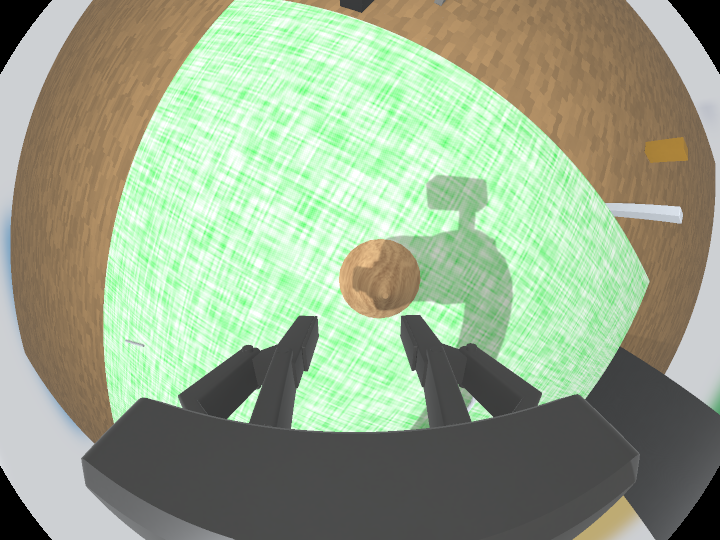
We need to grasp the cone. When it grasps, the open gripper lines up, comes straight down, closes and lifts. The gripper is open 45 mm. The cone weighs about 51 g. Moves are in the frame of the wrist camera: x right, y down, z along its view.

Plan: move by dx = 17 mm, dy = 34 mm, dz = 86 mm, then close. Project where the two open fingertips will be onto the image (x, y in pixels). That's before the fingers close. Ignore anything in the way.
(353, 343) and (403, 341)

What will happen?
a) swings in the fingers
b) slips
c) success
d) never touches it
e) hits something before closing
d
